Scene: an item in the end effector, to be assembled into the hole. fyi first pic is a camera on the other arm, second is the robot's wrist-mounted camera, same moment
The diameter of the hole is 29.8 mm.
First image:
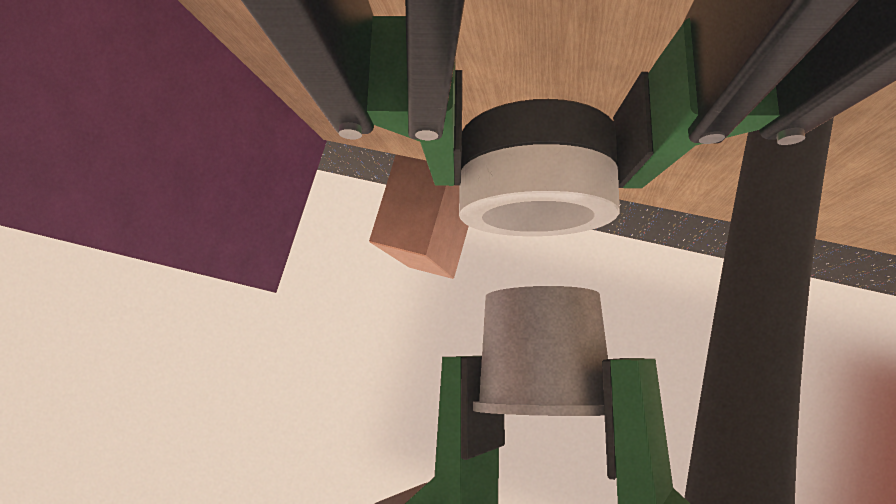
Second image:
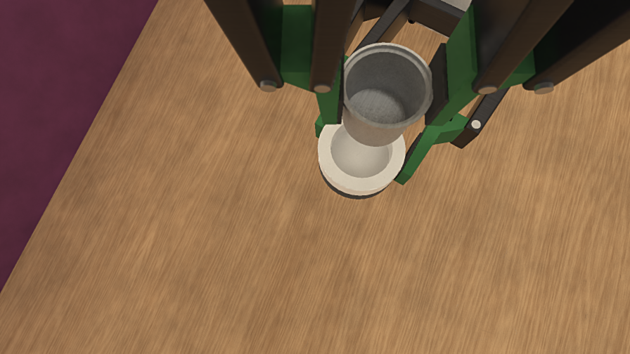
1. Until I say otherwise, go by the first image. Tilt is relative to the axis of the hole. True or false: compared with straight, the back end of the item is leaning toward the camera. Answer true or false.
true
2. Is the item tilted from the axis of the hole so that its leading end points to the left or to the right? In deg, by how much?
Left, 1 degree
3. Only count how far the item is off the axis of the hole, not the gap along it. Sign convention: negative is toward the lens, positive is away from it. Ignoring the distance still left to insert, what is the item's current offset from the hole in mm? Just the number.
-8
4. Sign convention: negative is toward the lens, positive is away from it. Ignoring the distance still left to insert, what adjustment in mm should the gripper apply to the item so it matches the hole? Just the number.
8
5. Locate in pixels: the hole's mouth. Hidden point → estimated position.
(537,217)
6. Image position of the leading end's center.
(541,296)
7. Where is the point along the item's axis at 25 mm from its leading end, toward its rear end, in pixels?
(545,402)
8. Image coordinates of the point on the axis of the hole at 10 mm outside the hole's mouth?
(537,254)
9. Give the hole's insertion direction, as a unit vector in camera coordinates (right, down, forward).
[0.02, -0.98, 0.21]
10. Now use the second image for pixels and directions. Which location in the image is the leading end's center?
(374,116)
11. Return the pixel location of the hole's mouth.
(361,147)
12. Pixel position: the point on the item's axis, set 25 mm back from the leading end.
(385,87)
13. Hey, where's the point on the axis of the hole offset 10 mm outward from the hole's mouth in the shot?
(363,140)
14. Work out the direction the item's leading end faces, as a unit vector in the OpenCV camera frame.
[0.00, 0.26, 0.97]
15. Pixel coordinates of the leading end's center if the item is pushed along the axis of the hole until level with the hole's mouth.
(368,134)
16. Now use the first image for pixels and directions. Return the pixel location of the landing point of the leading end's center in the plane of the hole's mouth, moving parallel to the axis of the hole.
(540,209)
